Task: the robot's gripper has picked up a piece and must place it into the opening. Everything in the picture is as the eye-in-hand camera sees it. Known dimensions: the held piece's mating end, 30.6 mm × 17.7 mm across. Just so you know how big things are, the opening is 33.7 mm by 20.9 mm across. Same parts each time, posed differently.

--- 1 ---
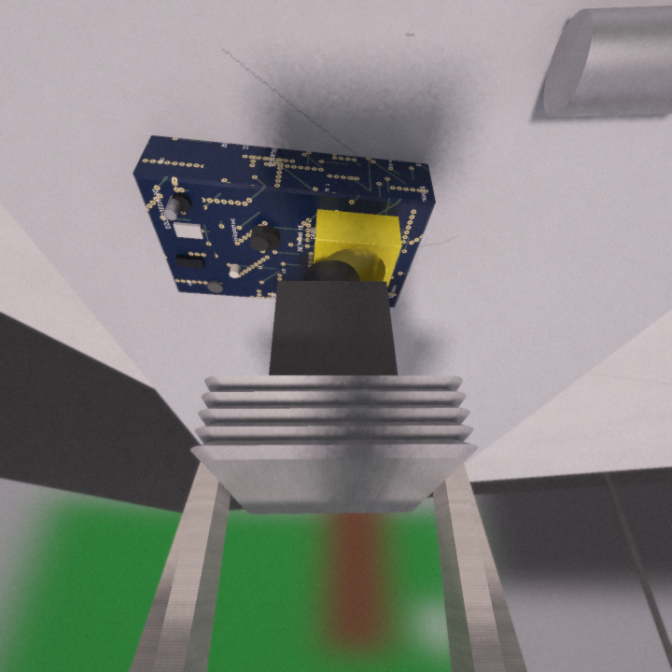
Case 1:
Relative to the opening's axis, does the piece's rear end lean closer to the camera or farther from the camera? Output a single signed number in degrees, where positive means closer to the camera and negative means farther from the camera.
2
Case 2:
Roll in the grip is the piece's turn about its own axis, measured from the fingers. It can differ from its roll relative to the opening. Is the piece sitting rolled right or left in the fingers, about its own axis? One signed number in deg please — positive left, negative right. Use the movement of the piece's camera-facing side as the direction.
-1
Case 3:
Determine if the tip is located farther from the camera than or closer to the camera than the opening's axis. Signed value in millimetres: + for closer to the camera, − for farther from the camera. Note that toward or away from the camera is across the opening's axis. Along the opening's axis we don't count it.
2.2
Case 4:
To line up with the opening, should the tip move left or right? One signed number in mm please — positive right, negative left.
6.4
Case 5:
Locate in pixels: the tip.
(330, 292)

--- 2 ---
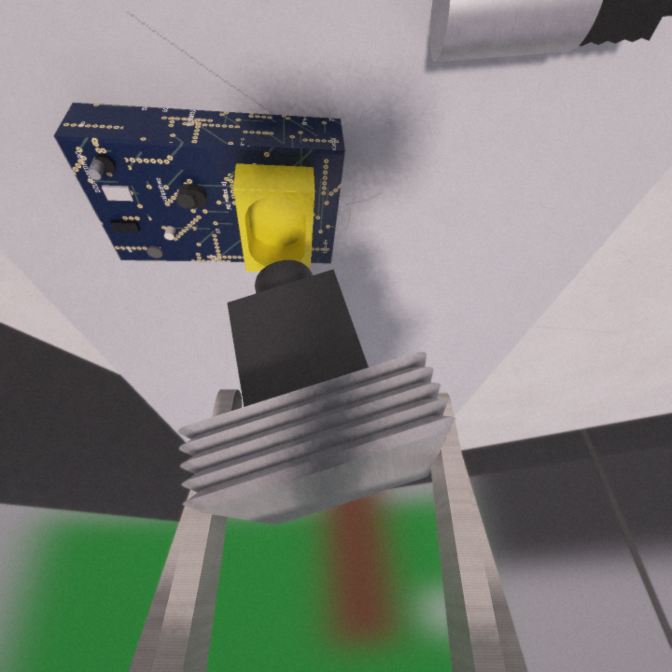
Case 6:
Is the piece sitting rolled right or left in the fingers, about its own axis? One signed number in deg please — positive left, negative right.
9
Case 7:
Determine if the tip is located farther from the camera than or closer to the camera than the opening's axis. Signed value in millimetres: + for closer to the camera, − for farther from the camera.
2.4
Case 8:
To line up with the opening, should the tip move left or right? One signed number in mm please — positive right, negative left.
-4.1
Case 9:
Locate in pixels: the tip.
(288, 291)

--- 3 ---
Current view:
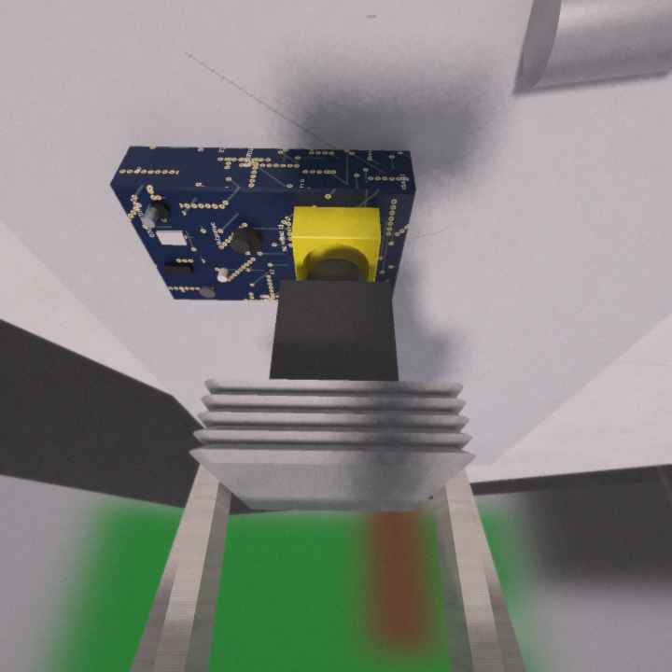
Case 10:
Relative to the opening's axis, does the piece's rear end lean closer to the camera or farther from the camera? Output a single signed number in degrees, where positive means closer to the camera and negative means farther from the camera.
0
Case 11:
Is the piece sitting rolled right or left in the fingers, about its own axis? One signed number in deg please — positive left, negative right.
0
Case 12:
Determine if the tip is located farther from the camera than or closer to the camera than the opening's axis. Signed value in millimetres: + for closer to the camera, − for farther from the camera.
0.0
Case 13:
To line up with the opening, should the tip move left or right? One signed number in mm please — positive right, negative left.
0.0
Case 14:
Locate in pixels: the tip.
(335, 290)

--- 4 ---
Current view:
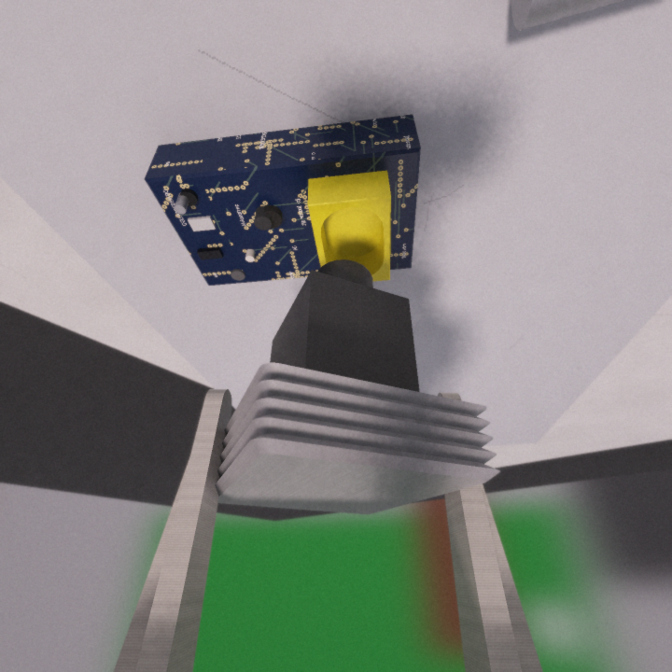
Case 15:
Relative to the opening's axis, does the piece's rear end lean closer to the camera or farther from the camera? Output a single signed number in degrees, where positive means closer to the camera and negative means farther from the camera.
0
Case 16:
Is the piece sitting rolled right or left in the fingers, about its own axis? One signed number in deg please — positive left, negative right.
-23
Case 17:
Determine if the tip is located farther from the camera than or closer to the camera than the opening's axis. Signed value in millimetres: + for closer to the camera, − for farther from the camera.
-0.5
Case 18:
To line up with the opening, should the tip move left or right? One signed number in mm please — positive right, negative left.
6.6
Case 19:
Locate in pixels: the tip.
(335, 290)

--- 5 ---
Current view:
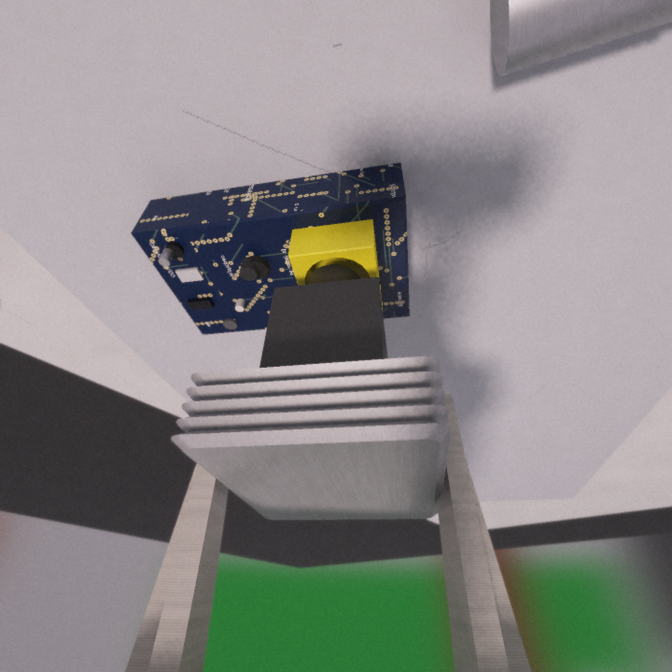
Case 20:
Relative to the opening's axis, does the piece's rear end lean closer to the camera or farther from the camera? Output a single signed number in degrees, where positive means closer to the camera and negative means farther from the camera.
0
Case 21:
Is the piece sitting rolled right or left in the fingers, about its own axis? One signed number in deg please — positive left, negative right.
10
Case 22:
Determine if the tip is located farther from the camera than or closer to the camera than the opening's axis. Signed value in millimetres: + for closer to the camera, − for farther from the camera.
-0.1
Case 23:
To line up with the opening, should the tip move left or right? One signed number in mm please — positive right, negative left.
0.9
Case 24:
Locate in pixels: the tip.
(338, 298)

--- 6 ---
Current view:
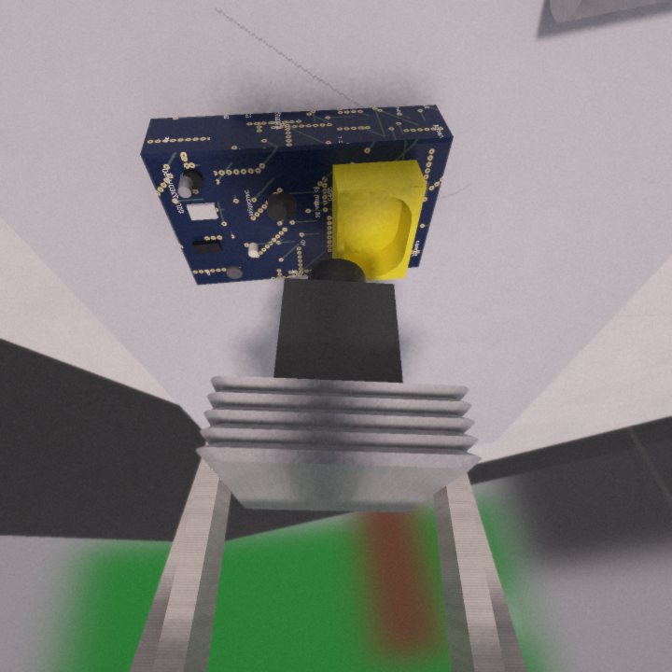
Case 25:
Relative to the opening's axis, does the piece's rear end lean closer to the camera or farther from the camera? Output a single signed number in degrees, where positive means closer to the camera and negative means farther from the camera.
0
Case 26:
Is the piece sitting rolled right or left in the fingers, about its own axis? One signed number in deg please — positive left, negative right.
-3
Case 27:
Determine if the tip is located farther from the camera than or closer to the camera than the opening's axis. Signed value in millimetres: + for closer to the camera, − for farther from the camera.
-5.7
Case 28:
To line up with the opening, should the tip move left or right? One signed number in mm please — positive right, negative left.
16.0
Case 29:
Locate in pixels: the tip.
(335, 290)

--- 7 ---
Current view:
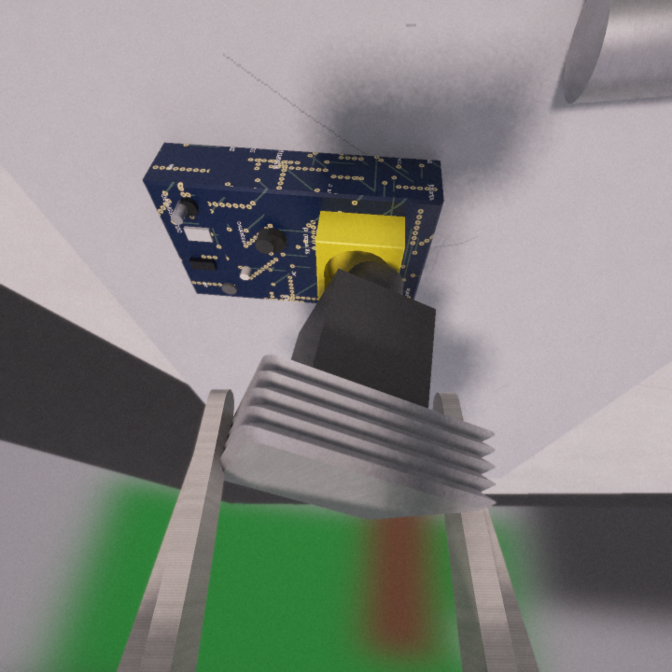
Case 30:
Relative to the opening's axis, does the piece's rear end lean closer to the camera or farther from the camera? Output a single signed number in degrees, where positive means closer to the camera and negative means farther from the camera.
0
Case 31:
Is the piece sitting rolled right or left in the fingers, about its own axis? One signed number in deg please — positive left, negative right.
-20
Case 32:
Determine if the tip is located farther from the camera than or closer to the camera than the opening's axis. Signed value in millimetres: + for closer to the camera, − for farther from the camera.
1.4
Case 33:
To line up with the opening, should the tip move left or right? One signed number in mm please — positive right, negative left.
-3.3
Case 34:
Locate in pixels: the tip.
(366, 291)
